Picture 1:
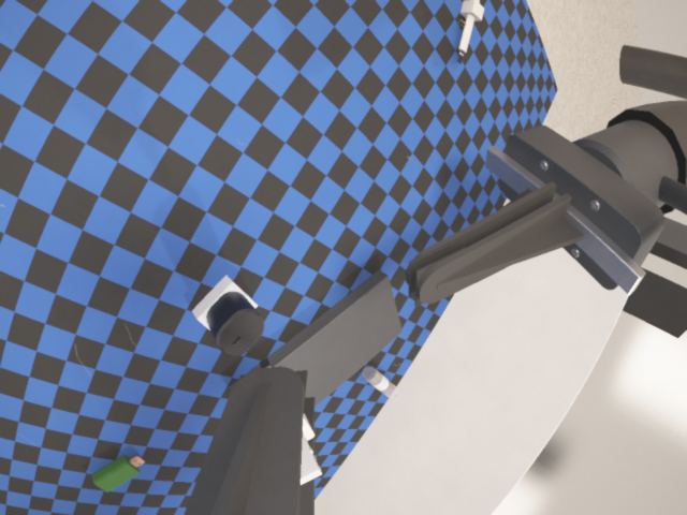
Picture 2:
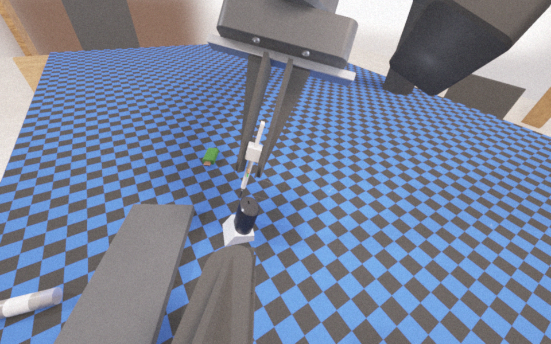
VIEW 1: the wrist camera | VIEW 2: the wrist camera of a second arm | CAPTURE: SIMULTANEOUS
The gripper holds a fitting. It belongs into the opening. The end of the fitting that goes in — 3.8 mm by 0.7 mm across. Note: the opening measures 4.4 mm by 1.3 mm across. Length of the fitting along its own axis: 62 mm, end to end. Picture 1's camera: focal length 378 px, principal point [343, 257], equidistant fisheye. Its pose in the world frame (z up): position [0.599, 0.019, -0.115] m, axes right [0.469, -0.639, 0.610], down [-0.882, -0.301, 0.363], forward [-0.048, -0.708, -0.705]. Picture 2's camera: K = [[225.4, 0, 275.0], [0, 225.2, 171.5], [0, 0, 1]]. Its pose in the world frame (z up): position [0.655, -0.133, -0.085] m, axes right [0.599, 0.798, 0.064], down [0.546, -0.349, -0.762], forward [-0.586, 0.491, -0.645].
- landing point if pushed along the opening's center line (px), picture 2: [237, 203]
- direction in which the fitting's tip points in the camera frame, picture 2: [-0.31, 0.84, 0.44]
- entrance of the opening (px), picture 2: [248, 202]
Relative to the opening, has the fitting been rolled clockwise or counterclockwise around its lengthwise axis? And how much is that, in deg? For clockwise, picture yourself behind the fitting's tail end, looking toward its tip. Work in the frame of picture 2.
Unclear from this view: probably between 40.0 deg clockwise and 10.0 deg clockwise. I'd look again from closer, or from another side.
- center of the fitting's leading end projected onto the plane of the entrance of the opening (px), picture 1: [256, 350]
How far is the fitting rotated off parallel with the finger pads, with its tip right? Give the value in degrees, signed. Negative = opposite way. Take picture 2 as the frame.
-4.8
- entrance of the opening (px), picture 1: [236, 340]
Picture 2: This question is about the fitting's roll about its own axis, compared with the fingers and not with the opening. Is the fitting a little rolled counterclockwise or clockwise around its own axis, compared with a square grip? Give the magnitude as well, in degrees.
Unclear from this view: probably between 0.0 deg and 30.0 deg counterclockwise. I'd look again from closer, or from another side.
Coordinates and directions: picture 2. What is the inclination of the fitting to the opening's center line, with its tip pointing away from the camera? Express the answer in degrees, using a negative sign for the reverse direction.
-8.3
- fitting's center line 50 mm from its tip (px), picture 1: [296, 447]
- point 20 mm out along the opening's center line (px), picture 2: [254, 184]
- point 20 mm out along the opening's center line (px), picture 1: [249, 362]
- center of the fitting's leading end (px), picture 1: [263, 360]
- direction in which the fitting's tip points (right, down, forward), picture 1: [-0.36, -0.26, 0.90]
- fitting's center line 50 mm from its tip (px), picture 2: [258, 139]
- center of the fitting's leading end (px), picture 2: [240, 195]
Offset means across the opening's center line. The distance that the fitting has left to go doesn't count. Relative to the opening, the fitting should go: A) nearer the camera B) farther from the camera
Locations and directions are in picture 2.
B
